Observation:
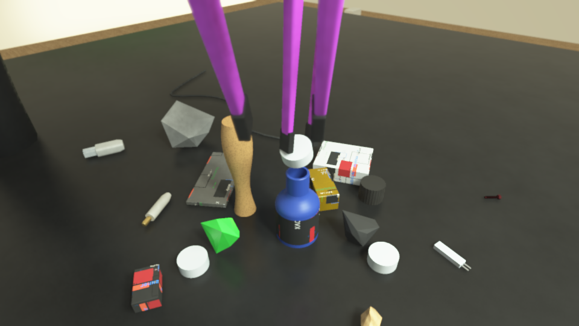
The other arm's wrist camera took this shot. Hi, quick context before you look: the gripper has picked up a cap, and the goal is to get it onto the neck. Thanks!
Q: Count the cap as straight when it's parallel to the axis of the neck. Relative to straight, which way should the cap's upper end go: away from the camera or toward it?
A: Its upper end should go away from the camera.

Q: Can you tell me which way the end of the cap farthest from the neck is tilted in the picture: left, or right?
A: Left
